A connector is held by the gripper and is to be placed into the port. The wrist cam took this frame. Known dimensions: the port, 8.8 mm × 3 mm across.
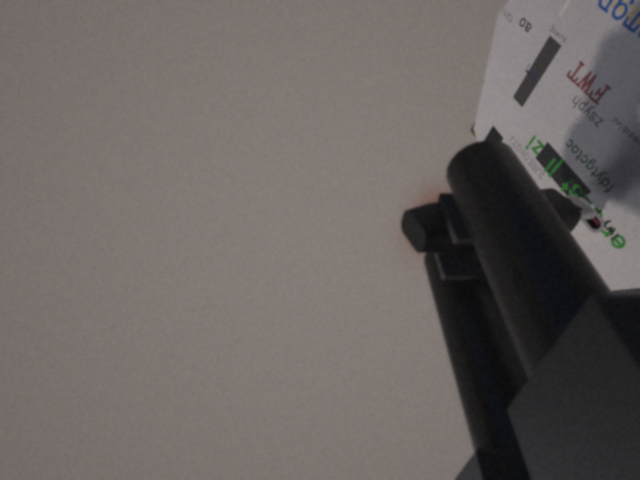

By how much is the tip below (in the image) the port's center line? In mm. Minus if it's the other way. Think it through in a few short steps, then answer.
Tip at [582, 206], port at [587, 214]
Gap along the axis ≈ 2.5 mm
Pushed straight in, it lands at [589, 205]
Its miss has a component of 9.2 px toward the top of the picture
Scale that way ≈ 3.95 px/mm
Offset = 9.2 / 3.95 = 2.3 mm
Answer: -2.3
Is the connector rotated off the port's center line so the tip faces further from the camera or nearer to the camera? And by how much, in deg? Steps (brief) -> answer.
If it were straight, the connector would be seen about 41° from end-on
It's seen about 40° from end-on
Its tail end leans 41 - 40 = 1° nearer to the camera, so its tip points further from the camera
Answer: further, 1°
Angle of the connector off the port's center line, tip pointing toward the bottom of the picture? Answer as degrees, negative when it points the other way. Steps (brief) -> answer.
Tip at [582, 206]
30 mm back along its center line: [482, 221]
If it were straight, that would be at [481, 227]
The difference has a component of 6.4 px toward the top of the picture
At about 4.35 px/mm, that's 6.4 / 4.35 = 1.5 mm
Its tail end leans asin(1.5 / 30) = 3° that way, so its tip points toward the bottom of the picture
Answer: 3
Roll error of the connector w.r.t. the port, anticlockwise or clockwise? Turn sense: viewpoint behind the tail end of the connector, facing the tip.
anticlockwise
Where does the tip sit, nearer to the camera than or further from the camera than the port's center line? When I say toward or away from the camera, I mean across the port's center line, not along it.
nearer
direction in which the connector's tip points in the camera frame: [0.95, -0.13, 0.28]
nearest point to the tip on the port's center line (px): [580, 216]
